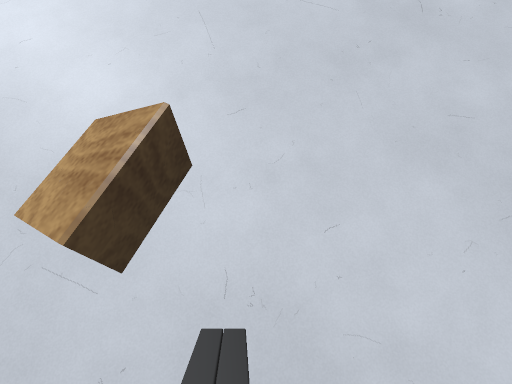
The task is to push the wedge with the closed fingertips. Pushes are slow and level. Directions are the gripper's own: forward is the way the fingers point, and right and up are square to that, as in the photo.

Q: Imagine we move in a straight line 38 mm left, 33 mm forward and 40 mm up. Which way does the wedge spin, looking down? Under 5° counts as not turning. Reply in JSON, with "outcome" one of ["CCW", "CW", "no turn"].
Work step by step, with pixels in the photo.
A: The push goes from [224, 357] to [127, 201].
In the photo, it goes mostly up.
The center of mass is at [108, 182]. Projected to the push's height, it's at [112, 186].
The push's line passes through the center of mass.
Pushing up, through the center of mass, slides it with almost no turn.
Answer: {"outcome": "no turn"}
